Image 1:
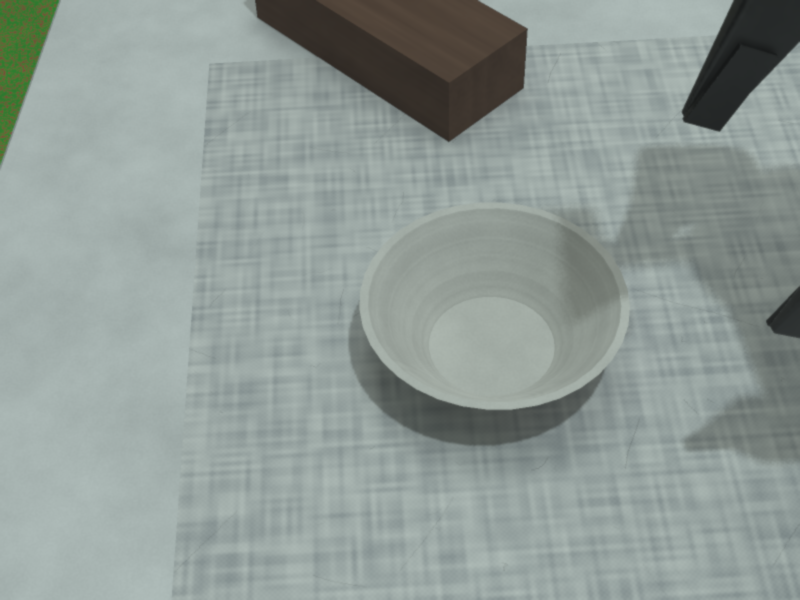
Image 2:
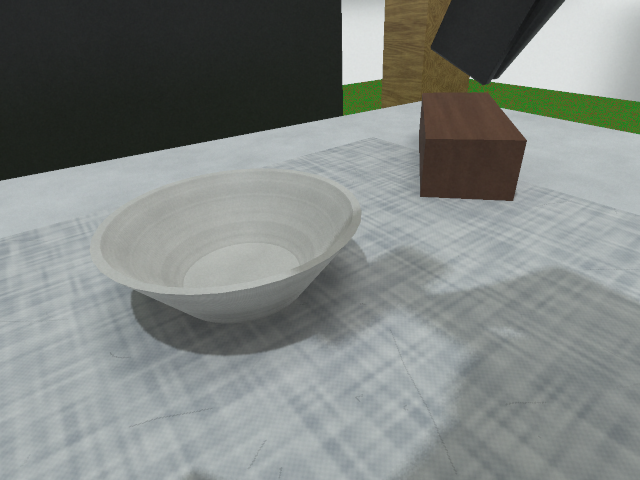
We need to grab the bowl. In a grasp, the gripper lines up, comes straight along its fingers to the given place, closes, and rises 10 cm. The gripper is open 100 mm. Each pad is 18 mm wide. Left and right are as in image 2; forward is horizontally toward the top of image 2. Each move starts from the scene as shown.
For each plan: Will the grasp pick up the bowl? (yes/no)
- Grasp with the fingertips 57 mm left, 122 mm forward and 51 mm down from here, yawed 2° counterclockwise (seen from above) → no
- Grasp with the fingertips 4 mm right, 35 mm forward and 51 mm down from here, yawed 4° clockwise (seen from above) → no
